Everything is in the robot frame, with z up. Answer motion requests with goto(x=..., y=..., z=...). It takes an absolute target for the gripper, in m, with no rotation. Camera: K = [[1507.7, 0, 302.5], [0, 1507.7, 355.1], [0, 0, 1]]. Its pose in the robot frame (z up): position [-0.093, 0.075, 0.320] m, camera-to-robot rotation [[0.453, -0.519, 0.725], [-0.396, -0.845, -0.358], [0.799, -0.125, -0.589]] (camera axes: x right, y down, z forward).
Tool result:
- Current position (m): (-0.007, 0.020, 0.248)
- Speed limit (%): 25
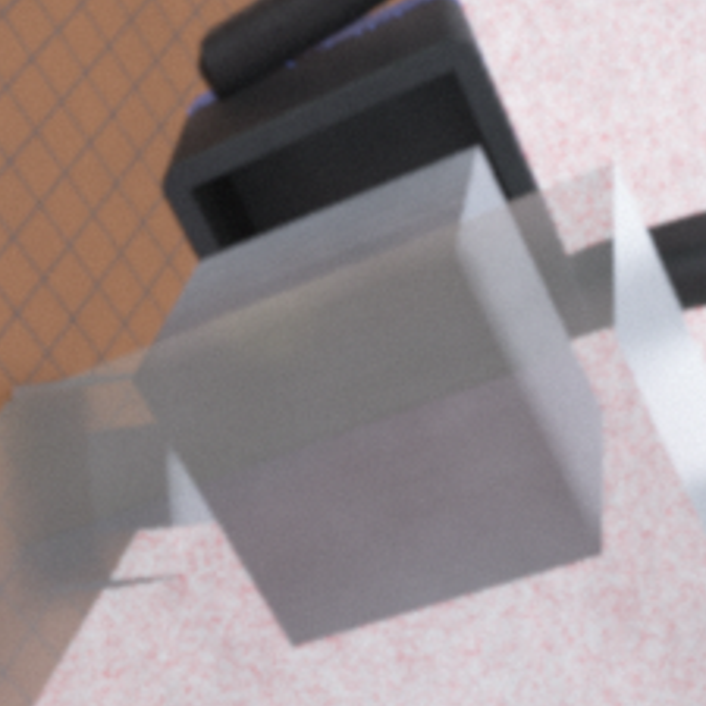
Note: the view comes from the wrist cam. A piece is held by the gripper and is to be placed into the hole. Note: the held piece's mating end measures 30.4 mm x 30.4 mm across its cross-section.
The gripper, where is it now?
(-0.007, 0.020, 0.248)
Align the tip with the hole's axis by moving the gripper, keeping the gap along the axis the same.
goto(x=-0.007, y=0.023, z=0.247)
